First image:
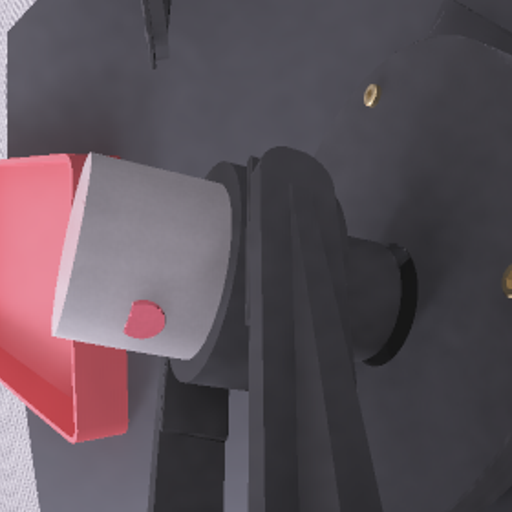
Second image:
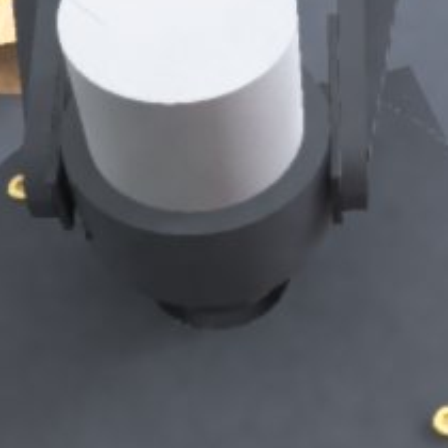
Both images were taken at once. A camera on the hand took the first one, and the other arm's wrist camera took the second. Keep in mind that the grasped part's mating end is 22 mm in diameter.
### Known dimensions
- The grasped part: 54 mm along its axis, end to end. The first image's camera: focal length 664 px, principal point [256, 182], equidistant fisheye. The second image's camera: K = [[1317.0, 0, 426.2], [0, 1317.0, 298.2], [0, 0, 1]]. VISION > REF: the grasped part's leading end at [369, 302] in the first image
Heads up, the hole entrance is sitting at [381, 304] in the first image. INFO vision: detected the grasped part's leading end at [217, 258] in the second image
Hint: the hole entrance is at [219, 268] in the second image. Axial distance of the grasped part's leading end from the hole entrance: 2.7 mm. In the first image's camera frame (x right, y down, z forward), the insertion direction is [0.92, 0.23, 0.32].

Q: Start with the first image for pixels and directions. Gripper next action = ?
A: It's lined up and straight, so slide it straight in.
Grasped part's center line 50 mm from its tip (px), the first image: [94, 249]
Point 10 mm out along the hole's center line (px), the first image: [334, 295]
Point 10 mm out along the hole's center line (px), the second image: [213, 232]
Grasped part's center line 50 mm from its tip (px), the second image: [181, 36]
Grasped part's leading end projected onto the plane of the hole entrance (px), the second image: [219, 268]
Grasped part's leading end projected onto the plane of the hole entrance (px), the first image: [381, 304]
